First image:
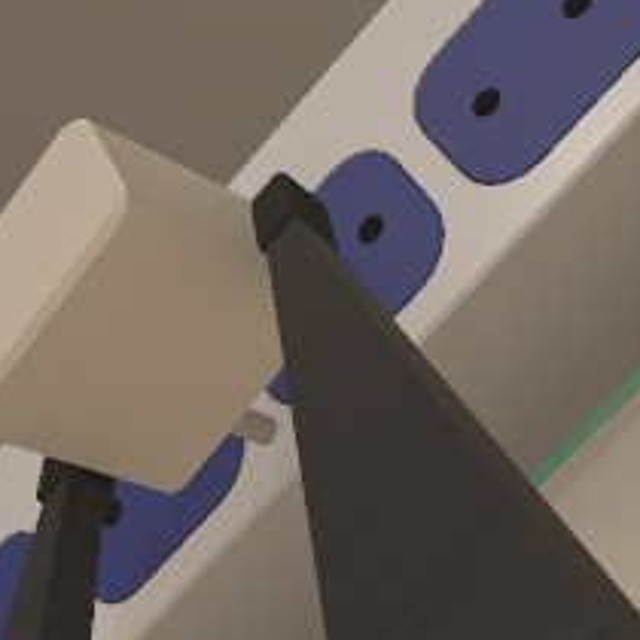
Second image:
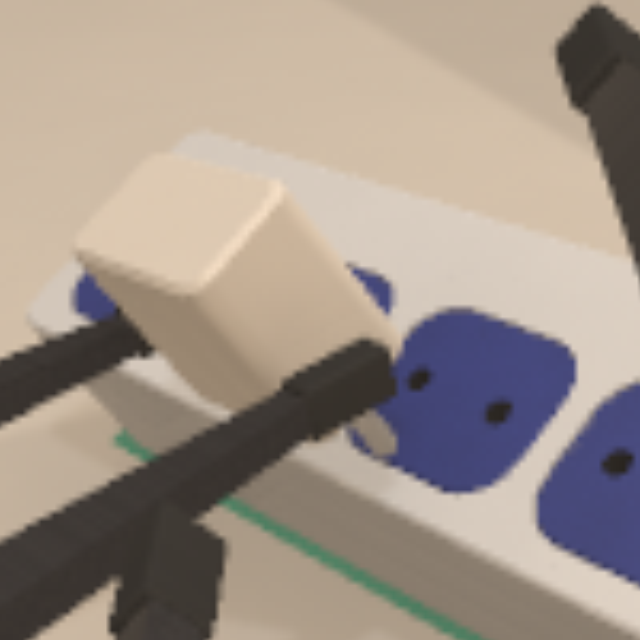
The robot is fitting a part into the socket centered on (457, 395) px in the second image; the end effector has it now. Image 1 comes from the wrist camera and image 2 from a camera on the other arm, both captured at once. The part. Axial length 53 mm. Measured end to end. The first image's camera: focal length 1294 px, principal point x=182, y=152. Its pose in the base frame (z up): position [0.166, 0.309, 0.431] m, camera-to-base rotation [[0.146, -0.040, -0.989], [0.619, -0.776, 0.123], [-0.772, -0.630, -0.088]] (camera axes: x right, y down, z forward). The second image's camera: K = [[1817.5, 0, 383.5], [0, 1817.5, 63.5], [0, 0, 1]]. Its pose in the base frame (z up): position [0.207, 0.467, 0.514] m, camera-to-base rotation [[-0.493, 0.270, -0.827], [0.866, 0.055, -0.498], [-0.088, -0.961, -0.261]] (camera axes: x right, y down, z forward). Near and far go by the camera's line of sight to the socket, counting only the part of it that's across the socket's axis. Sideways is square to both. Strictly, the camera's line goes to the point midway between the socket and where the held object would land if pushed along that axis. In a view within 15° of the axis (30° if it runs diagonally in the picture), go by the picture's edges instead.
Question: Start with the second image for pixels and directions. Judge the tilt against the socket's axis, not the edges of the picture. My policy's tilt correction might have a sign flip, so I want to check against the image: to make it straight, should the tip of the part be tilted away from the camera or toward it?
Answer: The tip should be tilted away from the camera.
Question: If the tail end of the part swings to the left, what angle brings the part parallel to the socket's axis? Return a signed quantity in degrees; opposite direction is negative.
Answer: -1.2
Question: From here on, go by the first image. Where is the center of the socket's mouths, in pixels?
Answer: x=329, y=274
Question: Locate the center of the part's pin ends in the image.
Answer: x=307, y=385
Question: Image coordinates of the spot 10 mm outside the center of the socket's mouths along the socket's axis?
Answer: x=287, y=249
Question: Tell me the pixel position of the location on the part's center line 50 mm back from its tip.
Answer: x=32, y=275
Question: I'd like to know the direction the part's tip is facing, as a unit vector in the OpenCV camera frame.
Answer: [0.74, 0.37, 0.56]
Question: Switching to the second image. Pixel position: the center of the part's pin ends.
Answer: x=352, y=433
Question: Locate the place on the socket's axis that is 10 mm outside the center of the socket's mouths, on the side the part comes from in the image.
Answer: x=429, y=357
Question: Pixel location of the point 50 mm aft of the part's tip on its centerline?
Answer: x=181, y=229
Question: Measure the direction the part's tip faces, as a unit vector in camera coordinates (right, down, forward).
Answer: [0.51, 0.71, 0.48]
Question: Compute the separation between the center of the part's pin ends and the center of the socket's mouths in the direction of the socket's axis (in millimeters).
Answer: 2.0 mm
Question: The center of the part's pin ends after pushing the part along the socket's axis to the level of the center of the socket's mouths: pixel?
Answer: x=358, y=440
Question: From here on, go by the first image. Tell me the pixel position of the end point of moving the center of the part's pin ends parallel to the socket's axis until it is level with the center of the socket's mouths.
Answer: x=316, y=389
